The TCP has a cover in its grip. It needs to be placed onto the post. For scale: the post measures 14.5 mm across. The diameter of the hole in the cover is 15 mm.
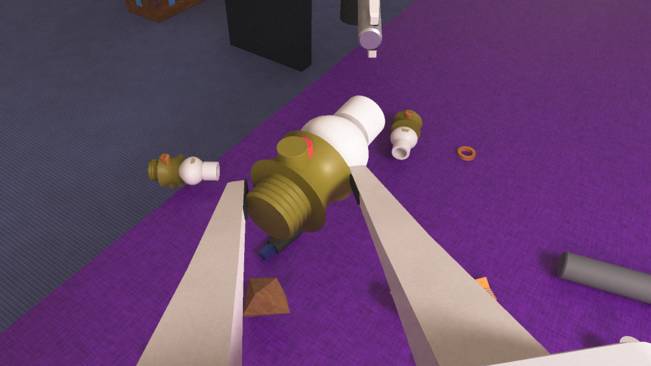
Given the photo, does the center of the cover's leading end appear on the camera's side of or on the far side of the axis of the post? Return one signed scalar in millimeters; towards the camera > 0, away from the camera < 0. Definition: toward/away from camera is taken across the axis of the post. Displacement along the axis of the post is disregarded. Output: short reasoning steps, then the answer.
Leading end at [365, 115], post at [369, 40]
Gap along the axis ≈ 74.5 mm
Pushed straight on, it lands at [364, 35]
Its miss has a component of 5.3 px towards the camera
Scale that way ≈ 1.53 px/mm
Offset = 5.3 / 1.53 = 3.5 mm
Answer: +3.5

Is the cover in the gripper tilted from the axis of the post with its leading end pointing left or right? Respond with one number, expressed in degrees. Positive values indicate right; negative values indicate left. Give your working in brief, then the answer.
Leading end at [365, 115]
50 mm back along its center line: [305, 178]
If it were straight, that would be at [366, 191]
The difference has a component of 61.3 px left
At about 2.39 px/mm, that's 61.3 / 2.39 = 25.6 mm
Its back end leans asin(25.6 / 50) = 31° that way, so its leading end points right
Answer: +31

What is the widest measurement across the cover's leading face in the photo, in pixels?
45 px

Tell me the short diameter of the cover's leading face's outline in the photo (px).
31 px

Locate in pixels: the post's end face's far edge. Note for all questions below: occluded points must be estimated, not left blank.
[370, 49]

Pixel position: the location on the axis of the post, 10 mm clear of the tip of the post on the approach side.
[370, 49]

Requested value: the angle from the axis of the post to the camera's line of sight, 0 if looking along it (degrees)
30°

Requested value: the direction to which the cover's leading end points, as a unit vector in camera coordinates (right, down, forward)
[0.56, -0.62, 0.56]

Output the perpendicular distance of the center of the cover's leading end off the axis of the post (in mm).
4.7 mm
